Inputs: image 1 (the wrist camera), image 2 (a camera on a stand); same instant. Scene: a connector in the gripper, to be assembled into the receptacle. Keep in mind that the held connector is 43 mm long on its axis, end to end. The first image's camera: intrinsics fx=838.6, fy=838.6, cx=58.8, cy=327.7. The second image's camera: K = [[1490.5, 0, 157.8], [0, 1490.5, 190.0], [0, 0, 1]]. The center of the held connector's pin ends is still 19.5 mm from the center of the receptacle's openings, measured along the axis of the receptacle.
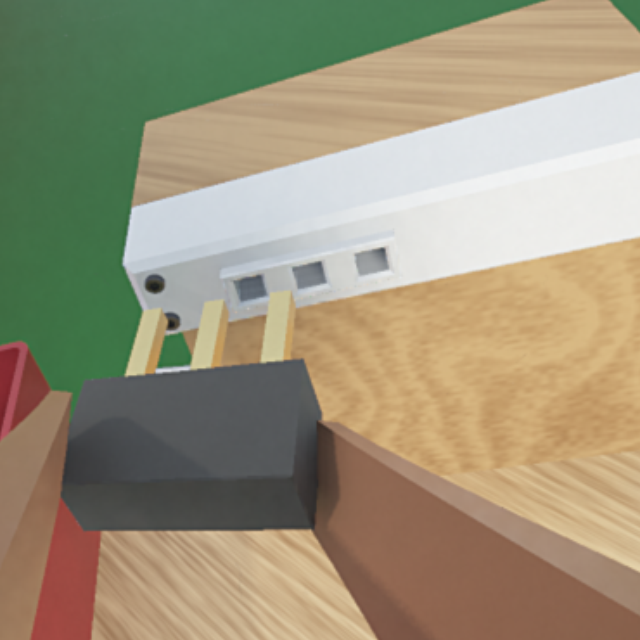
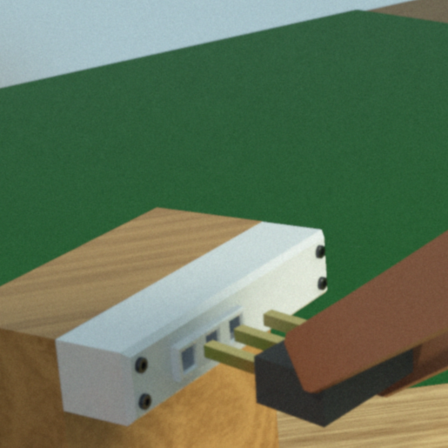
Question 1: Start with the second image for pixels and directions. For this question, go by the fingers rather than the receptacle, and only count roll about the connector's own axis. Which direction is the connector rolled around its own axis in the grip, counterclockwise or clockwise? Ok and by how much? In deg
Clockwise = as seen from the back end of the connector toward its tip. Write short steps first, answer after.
Across its tip, its midline runs from (238, 326) to (238, 338)
Square in the fingers, that would run from (240, 326) to (236, 339)
So it's rolled about 27° counterclockwise
Answer: 27° counterclockwise
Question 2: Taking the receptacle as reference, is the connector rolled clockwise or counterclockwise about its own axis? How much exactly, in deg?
1° counterclockwise
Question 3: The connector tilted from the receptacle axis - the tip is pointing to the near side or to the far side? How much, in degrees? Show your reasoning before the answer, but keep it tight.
Tip at (238, 332)
30 mm back along its center line: (328, 361)
If it were straight, that would be at (337, 351)
The difference has a component of 5.9 px to the near side
At about 1.87 px/mm, that's 5.9 / 1.87 = 3.2 mm
Its back end leans asin(3.2 / 30) = 6° that way, so its tip points to the far side
Answer: 6° to the far side
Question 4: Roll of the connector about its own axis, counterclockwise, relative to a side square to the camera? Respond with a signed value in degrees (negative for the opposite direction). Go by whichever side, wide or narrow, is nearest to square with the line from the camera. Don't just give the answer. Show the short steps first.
Across its tip, its midline runs from (238, 326) to (238, 338)
Square to the camera, that would run from (240, 326) to (236, 339)
So it's rolled about 32° counterclockwise
Answer: 32
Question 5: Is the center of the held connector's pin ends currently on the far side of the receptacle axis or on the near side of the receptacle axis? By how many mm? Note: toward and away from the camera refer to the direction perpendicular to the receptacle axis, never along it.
19.3 mm to the near side
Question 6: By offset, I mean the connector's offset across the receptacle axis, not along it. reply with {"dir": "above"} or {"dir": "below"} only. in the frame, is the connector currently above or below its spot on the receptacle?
{"dir": "above"}
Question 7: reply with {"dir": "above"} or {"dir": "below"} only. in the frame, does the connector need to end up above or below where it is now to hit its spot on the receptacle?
{"dir": "below"}
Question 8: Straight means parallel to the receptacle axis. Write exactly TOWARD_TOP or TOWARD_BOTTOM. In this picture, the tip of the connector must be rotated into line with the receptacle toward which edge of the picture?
TOWARD_BOTTOM
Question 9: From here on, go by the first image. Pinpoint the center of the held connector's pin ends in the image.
(217, 307)
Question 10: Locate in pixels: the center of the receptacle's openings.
(309, 277)
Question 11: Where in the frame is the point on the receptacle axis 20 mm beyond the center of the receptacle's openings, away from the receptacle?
(317, 343)
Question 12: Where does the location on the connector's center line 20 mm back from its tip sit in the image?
(200, 389)
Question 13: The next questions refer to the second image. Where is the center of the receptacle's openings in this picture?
(213, 343)
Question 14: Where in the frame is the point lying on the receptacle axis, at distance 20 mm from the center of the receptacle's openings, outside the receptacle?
(273, 354)
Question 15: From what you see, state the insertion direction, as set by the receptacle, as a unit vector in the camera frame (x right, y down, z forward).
[-0.81, -0.10, 0.58]
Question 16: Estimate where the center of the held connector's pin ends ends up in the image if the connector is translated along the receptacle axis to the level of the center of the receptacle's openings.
(179, 321)
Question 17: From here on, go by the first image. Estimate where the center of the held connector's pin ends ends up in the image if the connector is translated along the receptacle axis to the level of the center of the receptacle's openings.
(218, 246)
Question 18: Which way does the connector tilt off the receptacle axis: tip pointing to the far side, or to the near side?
near side
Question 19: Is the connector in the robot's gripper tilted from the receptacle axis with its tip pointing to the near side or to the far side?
near side
